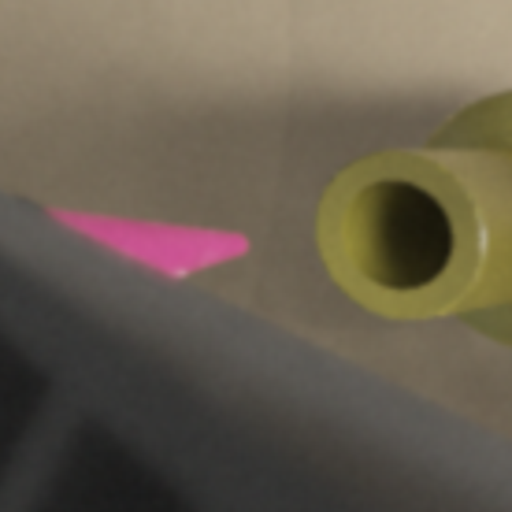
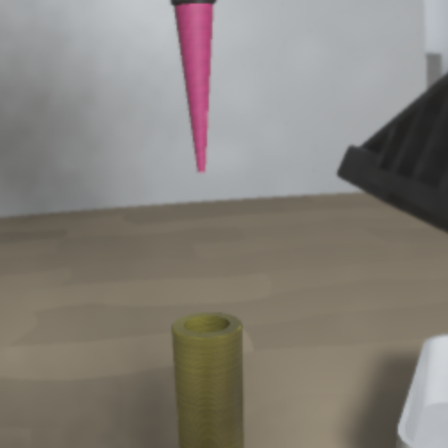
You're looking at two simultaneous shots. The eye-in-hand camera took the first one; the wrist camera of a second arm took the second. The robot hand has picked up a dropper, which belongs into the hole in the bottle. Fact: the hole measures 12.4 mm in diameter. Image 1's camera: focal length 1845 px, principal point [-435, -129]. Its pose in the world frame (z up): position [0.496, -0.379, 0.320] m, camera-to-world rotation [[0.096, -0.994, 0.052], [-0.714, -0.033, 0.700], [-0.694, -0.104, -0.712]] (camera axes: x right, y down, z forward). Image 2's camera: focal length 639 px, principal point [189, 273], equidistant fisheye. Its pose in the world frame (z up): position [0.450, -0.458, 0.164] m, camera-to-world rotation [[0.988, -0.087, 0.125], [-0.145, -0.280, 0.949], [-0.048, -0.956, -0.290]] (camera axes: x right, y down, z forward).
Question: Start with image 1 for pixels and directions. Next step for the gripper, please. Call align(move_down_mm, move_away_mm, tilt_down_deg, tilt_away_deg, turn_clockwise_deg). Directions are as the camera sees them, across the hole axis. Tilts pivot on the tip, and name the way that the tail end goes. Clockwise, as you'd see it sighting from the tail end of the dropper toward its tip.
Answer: align(0.6, -0.5, 0, 0, 0)

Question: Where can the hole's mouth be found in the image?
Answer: [396, 234]

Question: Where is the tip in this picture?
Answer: [237, 244]

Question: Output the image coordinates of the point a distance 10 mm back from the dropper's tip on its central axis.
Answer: [190, 248]

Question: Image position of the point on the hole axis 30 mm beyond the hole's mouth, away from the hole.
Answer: [286, 245]

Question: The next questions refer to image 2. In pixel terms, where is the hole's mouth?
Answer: [206, 324]

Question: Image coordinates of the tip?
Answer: [201, 171]

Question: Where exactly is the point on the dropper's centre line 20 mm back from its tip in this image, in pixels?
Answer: [197, 91]

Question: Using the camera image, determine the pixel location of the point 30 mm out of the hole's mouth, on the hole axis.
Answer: [201, 212]

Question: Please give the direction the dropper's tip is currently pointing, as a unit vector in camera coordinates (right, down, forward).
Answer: [0.05, 0.96, 0.29]

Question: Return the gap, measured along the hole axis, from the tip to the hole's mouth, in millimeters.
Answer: 40.4 mm

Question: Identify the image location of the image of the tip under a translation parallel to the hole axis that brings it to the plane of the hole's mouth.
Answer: [207, 323]

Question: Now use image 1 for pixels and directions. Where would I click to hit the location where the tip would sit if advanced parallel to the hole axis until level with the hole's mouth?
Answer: [391, 230]

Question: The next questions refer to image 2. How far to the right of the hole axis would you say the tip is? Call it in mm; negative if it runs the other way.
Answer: 0.3
